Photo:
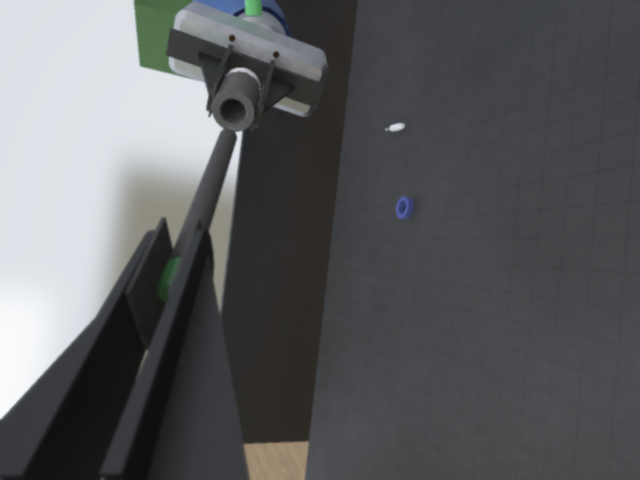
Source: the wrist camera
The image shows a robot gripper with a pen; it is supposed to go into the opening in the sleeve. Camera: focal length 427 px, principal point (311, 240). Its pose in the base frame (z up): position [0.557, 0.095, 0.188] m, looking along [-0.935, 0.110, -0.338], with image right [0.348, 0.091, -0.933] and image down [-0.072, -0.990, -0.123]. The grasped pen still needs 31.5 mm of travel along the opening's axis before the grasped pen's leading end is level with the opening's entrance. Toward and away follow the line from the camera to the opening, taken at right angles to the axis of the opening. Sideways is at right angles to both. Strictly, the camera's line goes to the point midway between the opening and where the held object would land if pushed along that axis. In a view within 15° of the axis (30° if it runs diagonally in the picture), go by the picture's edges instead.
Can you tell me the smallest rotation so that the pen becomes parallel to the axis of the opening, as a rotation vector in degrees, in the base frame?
[0, 0, -1]

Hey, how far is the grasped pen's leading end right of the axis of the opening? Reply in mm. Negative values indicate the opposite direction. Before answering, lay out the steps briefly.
Leading end at (231, 127), opening at (233, 111)
Gap along the axis ≈ 31.5 mm
Pushed straight in, it lands at (238, 106)
Its miss has a component of 3.3 px right
Scale that way ≈ 1.73 px/mm
Offset = 3.3 / 1.73 = 1.9 mm
=> 1.9

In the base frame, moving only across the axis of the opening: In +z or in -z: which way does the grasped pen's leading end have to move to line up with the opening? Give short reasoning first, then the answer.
Move right ≈ -1.9 mm, along [0.05, -0.20, -0.98]
Move away from the camera ≈ 4.4 mm, along [-0.70, -0.71, 0.11]
z: -1.9 × -0.98 + 4.4 × 0.11 = 2.3 mm
=> +z

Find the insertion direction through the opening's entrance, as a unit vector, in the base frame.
[-0.71, 0.68, -0.18]

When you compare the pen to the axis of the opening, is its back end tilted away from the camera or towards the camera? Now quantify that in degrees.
1° towards

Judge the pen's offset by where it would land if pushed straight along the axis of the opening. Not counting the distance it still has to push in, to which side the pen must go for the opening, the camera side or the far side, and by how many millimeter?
To the far side, 4.4 mm.

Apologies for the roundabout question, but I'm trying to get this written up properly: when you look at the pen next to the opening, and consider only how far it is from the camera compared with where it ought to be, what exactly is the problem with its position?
It's too close to the camera
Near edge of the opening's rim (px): (237, 100)
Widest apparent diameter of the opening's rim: 26 px
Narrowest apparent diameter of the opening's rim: 24 px
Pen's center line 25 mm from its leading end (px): (224, 146)
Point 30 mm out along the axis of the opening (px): (226, 131)
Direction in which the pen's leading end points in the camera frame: [-0.02, -0.59, 0.81]
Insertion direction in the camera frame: [-0.02, -0.60, 0.80]
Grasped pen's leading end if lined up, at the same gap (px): (225, 132)
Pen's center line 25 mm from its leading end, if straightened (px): (225, 146)
